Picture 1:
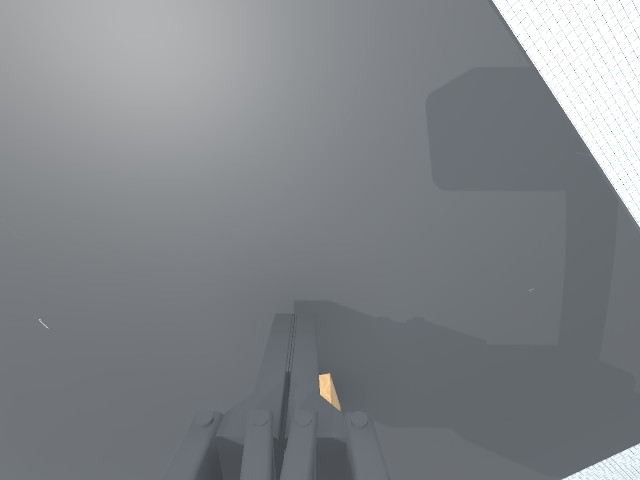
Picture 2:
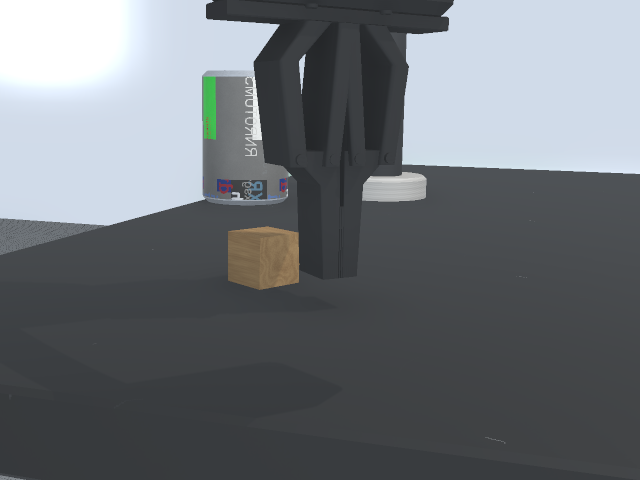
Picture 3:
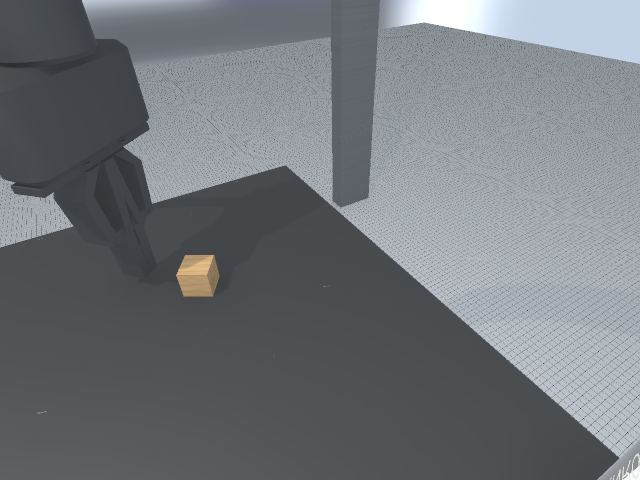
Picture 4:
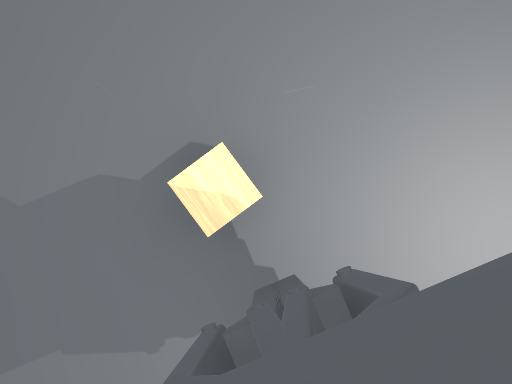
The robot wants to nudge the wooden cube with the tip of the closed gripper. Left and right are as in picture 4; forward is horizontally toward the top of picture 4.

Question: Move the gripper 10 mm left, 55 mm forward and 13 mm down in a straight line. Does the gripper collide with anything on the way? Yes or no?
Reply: Yes
